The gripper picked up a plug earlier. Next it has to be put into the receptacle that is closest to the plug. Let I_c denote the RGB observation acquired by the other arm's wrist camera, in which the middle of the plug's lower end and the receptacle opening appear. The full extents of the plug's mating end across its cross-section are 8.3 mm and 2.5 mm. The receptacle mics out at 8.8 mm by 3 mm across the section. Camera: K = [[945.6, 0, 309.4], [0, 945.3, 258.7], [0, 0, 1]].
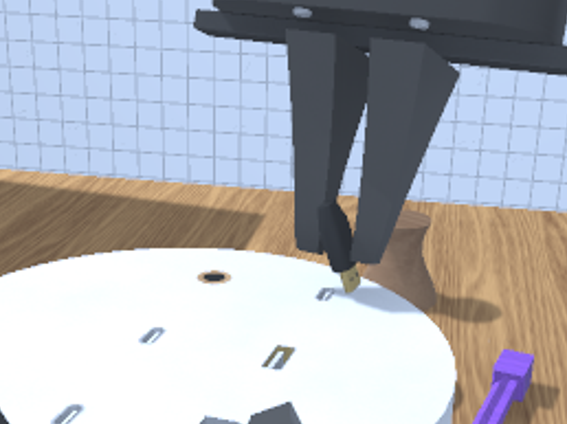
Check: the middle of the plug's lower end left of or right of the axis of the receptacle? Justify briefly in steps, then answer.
Lower end at (353,287), receptacle at (325,294)
Gap along the axis ≈ 1.6 mm
Pushed straight in, it lands at (353,292)
Its miss has a component of 27.9 px right
Scale that way ≈ 3.46 px/mm
Offset = 27.9 / 3.46 = 8.1 mm
=> right
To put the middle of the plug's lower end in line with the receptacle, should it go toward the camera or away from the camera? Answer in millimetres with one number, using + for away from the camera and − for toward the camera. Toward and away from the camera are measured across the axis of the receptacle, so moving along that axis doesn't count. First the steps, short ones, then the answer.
Lower end at (353,287), receptacle at (325,294)
Gap along the axis ≈ 1.6 mm
Pushed straight in, it lands at (353,292)
Its miss has a component of 2.8 px away from the camera
Scale that way ≈ 1.37 px/mm
Offset = 2.8 / 1.37 = 2.0 mm
=> -2.0
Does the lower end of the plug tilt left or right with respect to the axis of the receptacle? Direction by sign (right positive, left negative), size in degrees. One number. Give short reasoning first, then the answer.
Lower end at (353,287)
20 mm back along its center line: (333,223)
If it were straight, that would be at (357,222)
The difference has a component of 24.1 px left
At about 3.54 px/mm, that's 24.1 / 3.54 = 6.8 mm
Its top leans asin(6.8 / 20) = 20° that way, so its lower end points right
=> +20
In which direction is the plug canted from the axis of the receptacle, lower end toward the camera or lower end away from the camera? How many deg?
4° toward
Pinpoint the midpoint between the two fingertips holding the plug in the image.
(336,257)
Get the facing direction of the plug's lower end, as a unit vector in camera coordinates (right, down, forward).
[0.30, 0.91, 0.27]
